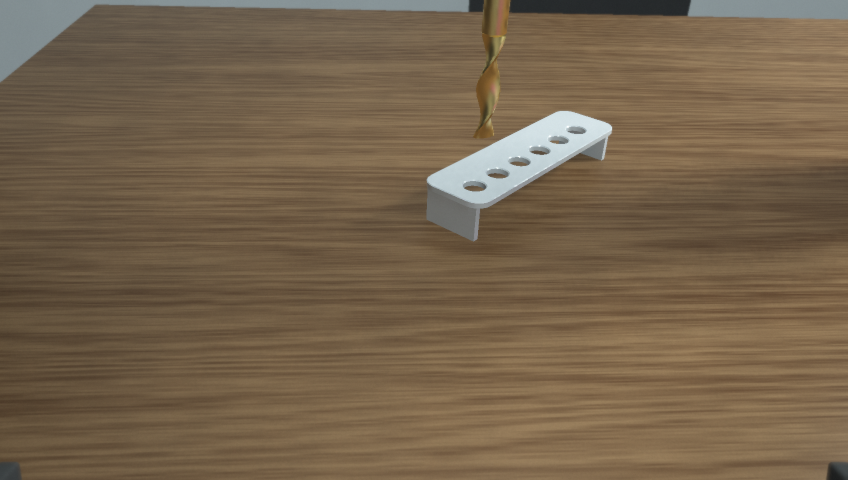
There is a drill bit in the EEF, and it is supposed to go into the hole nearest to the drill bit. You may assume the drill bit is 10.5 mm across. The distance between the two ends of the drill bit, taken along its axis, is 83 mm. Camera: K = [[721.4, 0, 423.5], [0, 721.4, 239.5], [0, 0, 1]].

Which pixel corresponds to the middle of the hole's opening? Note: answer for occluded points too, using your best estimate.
[474, 185]
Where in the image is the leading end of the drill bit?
[483, 135]
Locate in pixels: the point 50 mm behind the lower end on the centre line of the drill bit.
[494, 24]
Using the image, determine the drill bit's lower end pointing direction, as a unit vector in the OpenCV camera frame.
[-0.05, 0.83, 0.55]
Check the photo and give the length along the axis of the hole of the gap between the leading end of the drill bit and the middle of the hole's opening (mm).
26 mm
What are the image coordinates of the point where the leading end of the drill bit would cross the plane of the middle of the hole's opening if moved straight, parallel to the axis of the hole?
[479, 186]
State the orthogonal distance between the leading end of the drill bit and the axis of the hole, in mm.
2 mm
